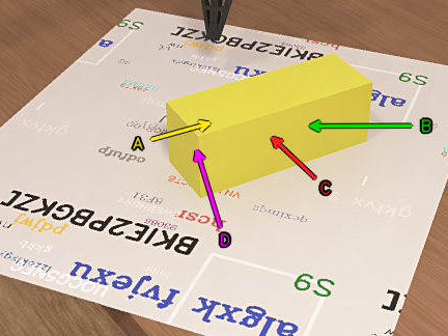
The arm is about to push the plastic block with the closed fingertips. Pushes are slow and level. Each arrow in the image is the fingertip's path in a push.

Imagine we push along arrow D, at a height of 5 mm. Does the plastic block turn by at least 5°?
Yes.

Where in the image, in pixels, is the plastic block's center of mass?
(270, 122)

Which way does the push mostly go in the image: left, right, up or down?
up

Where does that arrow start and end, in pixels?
From (220, 226) to (197, 151)
